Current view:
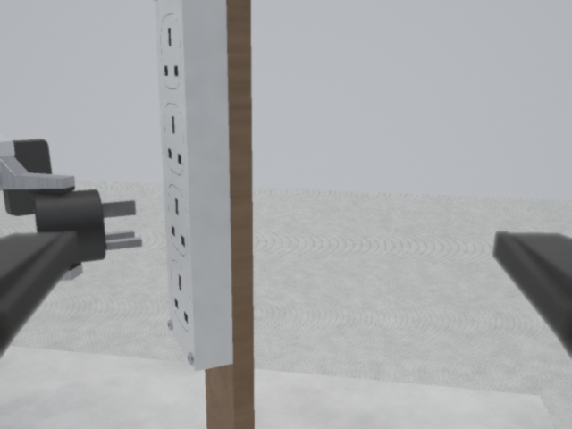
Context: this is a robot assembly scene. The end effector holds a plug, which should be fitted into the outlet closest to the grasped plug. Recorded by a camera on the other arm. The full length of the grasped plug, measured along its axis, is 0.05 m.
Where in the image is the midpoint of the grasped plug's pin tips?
[136, 220]

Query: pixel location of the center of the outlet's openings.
[177, 219]

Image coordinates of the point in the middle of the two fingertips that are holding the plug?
[73, 227]

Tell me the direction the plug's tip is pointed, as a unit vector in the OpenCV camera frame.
[0.91, -0.10, 0.41]

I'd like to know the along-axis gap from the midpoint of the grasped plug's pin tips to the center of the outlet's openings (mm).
22.4 mm

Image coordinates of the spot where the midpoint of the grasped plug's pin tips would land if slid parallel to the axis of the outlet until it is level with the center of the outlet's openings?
[176, 216]

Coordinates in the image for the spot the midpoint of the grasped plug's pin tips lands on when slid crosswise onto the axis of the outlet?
[136, 223]

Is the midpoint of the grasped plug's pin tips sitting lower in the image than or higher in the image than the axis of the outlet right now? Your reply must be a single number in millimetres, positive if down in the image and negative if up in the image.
-1.7

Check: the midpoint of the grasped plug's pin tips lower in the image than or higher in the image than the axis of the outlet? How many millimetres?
Higher, 1.7 mm

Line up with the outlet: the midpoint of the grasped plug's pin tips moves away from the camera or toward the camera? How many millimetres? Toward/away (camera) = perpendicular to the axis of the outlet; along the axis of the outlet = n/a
Hard to tell from this view: somewhere between 5.0 mm toward and 6.0 mm away. I'd look again from closer, or from another side.

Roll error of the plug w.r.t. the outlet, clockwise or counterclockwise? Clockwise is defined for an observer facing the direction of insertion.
Counterclockwise

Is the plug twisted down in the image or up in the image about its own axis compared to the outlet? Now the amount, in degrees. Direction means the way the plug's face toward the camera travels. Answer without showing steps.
Up, 4.6 degrees
